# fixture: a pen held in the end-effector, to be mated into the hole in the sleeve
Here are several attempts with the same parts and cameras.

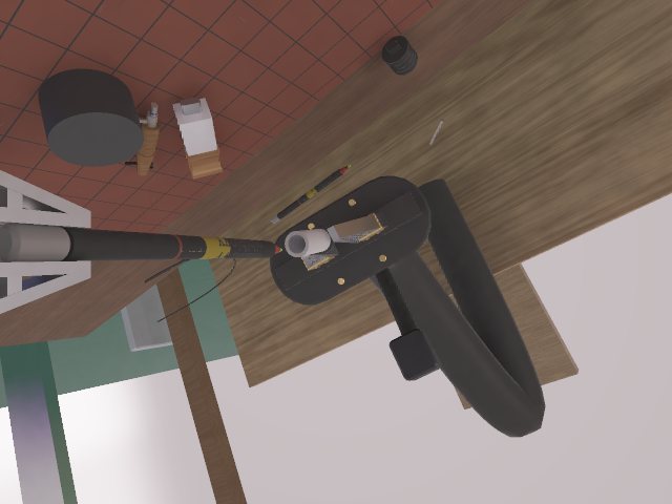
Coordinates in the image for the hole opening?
[296, 244]
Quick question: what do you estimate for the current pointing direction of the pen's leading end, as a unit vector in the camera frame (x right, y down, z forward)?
[0.32, 0.01, 0.95]

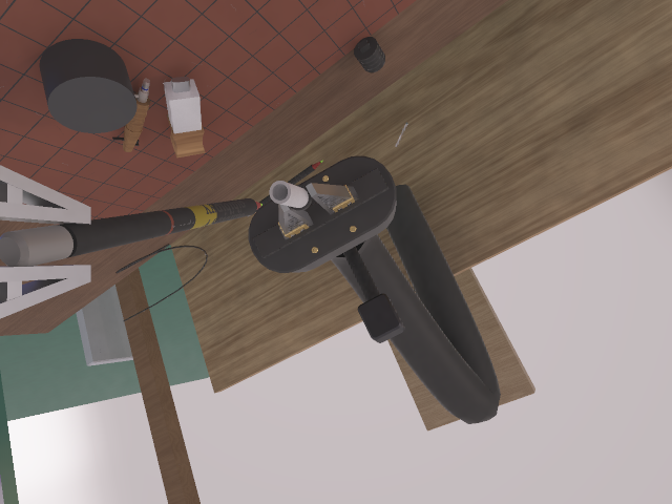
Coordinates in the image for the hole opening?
[280, 192]
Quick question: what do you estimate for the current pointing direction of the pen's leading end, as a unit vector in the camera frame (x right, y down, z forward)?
[0.23, -0.18, 0.96]

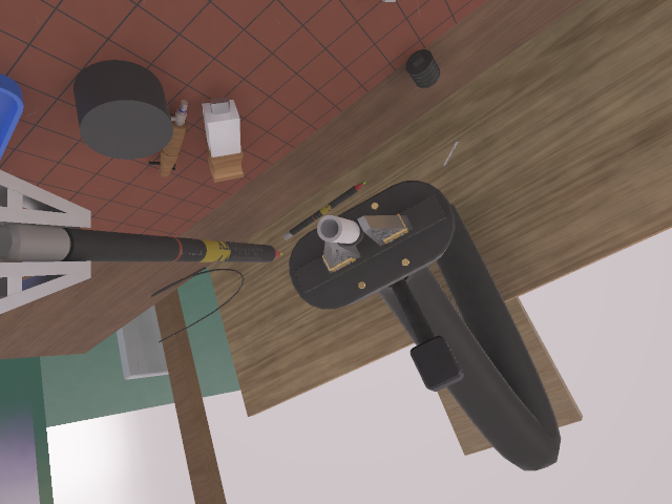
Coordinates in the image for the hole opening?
[329, 228]
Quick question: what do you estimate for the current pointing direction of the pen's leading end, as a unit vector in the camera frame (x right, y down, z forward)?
[0.32, 0.02, 0.95]
